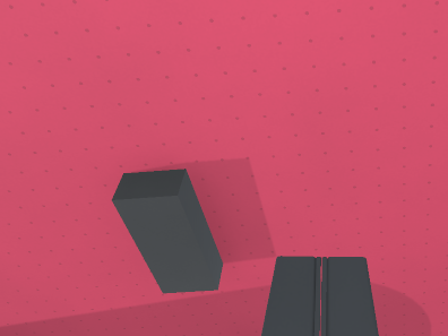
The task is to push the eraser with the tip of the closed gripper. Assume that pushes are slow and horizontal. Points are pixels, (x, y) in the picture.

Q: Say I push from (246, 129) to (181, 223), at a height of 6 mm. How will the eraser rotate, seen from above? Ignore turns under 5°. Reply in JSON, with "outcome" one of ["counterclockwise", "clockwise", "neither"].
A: {"outcome": "counterclockwise"}
